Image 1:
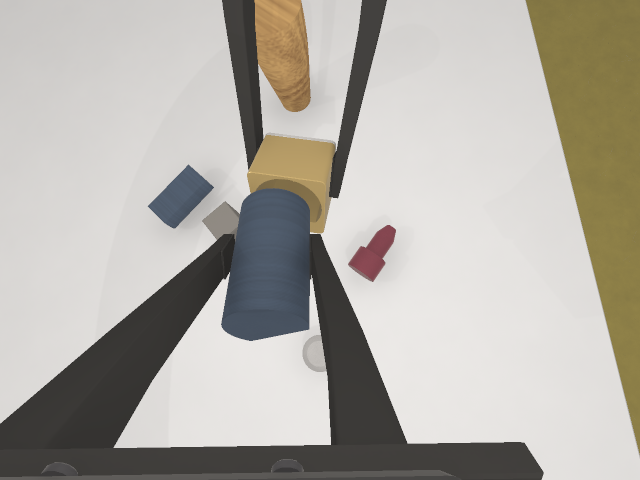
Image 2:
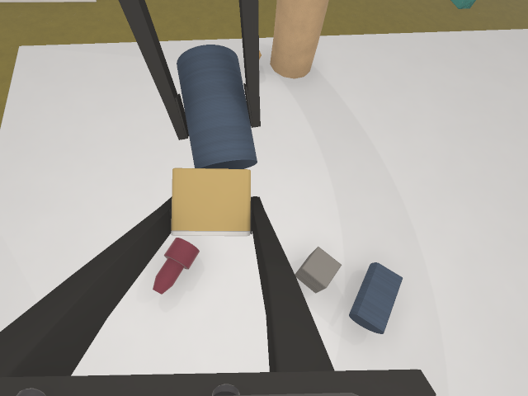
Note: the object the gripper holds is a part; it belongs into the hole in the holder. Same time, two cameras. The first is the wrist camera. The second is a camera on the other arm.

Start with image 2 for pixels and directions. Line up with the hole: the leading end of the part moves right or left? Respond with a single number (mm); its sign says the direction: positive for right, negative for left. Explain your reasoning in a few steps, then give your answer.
Tip at [226, 167], hole at [216, 173]
Gap along the axis ≈ 3.9 mm
Pushed straight in, it lands at [226, 173]
Its miss has a component of 10.6 px right
Scale that way ≈ 1.65 px/mm
Offset = 10.6 / 1.65 = 6.4 mm
So: -6.4

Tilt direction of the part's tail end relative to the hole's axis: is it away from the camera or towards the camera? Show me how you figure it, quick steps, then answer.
Tip at [226, 167]
50 mm back along its center line: [212, 90]
If it were straight, that would be at [228, 88]
The difference has a component of 1.6 px away from the camera
At about 0.67 px/mm, that's 1.6 / 0.67 = 2.4 mm
Its tail end leans asin(2.4 / 50) = 3° that way, so its tip points towards the camera
So: Away

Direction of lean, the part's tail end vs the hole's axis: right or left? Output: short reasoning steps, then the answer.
Tip at [226, 167]
50 mm back along its center line: [212, 90]
If it were straight, that would be at [228, 88]
The difference has a component of 15.2 px left
At about 1.62 px/mm, that's 15.2 / 1.62 = 9.4 mm
Its tail end leans asin(9.4 / 50) = 11° that way, so its tip points right
So: Left

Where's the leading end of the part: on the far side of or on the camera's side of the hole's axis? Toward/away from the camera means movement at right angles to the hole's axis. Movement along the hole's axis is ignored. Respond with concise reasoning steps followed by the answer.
Image 2: tip at [226, 167], hole at [216, 173]
Image 1: tip at [275, 212], hole at [287, 205]
Let g be the gap along the axis, d the offset away from image 2's camera, and s the offset to the right in image 2
s ≈ 6.4 mm
In image 2 it looks 3.6 mm out along the axis: 0.99 g - 0.11 d = 3.6
In image 1 it looks 6.0 mm out along the axis: 0.75 g + 0.61 d + 0.25 s = 6.0
Solving: g = 3.9 mm, d = 2.4 mm
So: Far side

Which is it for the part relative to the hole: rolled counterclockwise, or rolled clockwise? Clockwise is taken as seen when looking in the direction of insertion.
Counterclockwise
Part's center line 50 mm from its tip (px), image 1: [269, 292]
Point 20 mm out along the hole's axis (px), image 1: [278, 232]
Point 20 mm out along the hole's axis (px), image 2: [216, 140]
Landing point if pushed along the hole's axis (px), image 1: [277, 207]
